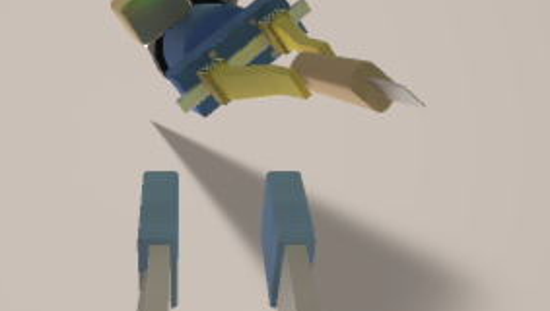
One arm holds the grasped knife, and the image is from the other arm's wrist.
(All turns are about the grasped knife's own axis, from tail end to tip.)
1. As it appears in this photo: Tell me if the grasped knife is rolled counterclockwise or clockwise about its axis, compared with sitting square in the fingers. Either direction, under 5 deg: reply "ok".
Counterclockwise

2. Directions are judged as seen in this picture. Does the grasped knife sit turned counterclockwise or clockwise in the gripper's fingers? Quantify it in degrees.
15.0 deg counterclockwise

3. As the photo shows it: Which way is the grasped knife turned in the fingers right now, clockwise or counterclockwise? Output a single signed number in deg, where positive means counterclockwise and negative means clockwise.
+15.0
